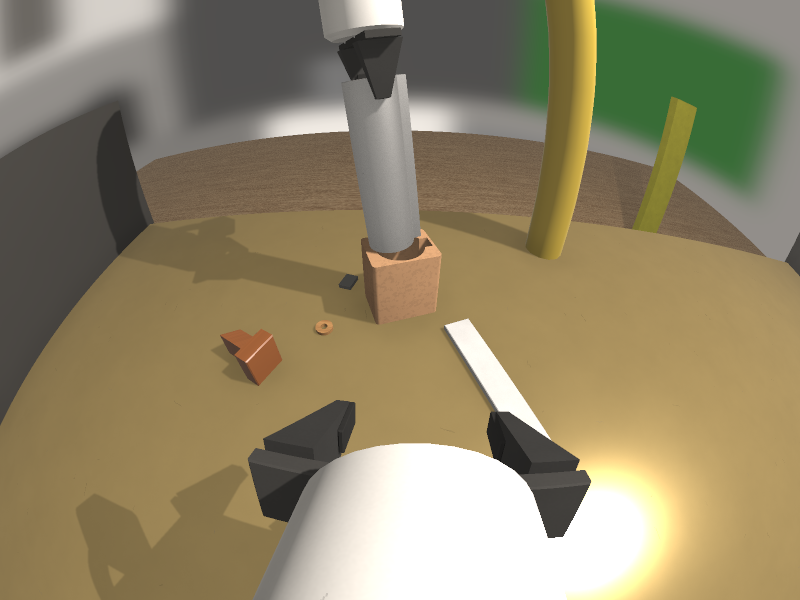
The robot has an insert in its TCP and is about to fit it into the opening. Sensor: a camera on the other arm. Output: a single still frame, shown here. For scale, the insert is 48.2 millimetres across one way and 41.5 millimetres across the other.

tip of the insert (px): (391, 240)
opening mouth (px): (399, 246)
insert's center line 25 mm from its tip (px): (388, 216)
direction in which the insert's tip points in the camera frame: [0.10, 0.75, 0.65]
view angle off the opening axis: 57°
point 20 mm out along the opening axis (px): (400, 227)
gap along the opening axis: 2.4 mm
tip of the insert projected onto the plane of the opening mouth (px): (391, 243)
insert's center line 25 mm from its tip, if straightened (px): (391, 217)
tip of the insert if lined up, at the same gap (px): (400, 244)
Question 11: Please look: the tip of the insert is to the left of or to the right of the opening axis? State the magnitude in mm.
7.8 mm left
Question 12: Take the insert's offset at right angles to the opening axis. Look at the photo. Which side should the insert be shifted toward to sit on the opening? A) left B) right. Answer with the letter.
B
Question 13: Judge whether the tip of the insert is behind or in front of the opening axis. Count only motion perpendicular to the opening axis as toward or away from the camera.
behind
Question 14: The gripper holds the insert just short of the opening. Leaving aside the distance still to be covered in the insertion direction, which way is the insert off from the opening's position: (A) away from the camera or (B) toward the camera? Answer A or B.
A
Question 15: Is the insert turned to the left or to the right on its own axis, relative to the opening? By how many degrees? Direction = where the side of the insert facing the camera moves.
2° right
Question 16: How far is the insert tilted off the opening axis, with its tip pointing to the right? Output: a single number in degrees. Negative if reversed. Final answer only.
6
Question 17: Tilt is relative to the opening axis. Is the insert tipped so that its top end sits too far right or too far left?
left
